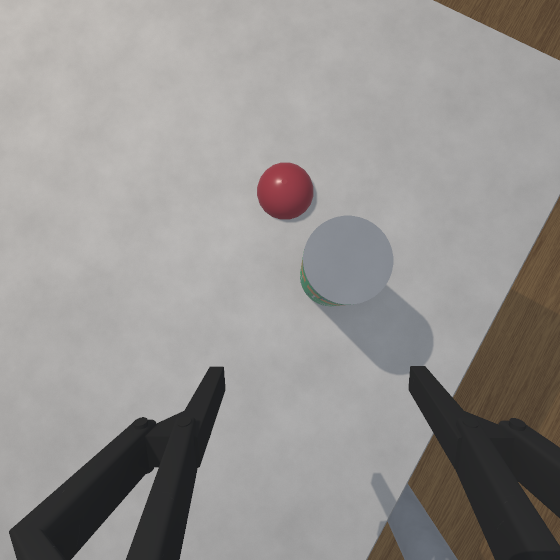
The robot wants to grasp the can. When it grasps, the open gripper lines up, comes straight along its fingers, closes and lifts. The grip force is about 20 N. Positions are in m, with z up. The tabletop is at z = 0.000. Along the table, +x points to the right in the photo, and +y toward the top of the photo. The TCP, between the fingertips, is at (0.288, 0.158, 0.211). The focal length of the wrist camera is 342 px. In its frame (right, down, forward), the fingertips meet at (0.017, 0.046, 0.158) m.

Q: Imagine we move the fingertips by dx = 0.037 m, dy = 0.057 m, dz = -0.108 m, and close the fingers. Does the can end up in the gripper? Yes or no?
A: Yes
